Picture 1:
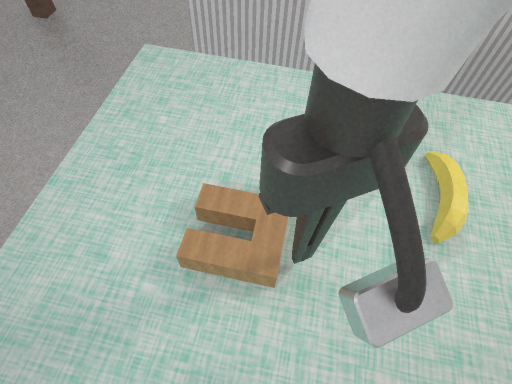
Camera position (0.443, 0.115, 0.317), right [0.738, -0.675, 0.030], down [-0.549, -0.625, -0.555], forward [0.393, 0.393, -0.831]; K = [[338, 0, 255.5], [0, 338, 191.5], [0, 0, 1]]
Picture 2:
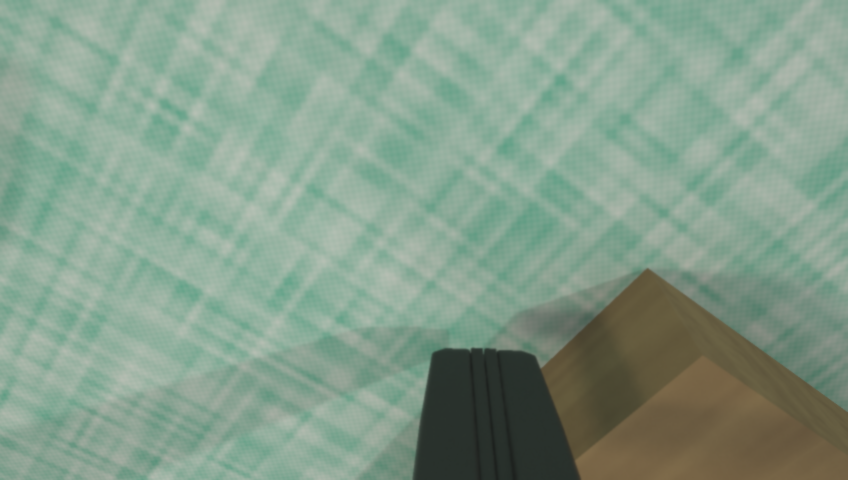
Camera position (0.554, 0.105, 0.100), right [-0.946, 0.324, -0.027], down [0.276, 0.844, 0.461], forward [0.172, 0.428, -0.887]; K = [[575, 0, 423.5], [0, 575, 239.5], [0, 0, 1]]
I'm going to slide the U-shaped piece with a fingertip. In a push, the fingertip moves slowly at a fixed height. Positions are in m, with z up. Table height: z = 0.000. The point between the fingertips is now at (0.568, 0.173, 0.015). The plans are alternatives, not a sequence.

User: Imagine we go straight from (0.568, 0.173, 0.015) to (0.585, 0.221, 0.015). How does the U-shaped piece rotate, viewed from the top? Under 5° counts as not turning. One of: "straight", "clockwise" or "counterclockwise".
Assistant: counterclockwise

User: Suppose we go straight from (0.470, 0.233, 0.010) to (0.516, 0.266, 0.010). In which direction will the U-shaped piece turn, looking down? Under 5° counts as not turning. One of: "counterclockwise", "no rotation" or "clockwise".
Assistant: clockwise

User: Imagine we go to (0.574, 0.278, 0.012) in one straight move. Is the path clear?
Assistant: No

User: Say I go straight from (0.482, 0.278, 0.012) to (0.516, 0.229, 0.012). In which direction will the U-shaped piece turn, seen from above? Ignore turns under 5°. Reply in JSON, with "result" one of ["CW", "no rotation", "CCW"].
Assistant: {"result": "CCW"}

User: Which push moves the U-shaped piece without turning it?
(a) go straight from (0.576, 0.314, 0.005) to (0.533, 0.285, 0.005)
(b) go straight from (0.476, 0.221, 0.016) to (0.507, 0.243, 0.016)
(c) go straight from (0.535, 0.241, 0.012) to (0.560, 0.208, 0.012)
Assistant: (c)
